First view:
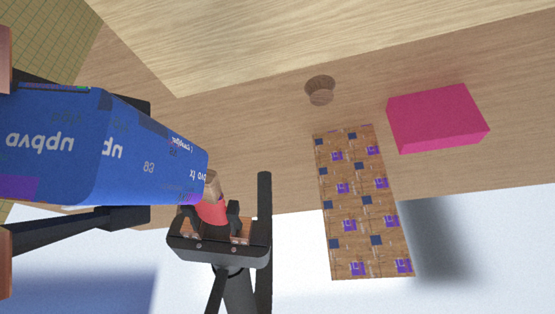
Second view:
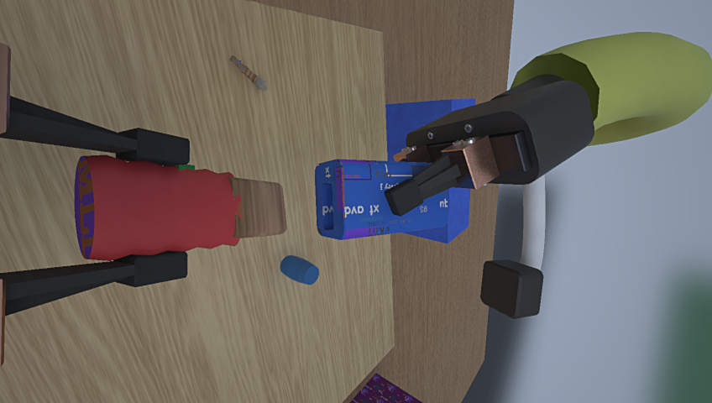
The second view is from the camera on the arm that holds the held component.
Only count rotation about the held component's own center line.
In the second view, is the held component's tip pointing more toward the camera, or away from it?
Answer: away
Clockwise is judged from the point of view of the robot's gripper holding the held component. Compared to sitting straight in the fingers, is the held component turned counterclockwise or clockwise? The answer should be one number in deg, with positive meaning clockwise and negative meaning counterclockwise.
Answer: -9
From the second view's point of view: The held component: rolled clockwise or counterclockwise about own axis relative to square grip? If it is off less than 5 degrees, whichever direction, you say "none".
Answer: counterclockwise
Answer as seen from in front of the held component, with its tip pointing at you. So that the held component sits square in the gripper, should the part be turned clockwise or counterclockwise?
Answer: counterclockwise
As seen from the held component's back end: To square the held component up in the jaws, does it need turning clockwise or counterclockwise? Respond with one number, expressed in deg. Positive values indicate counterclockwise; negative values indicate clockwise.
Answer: -9
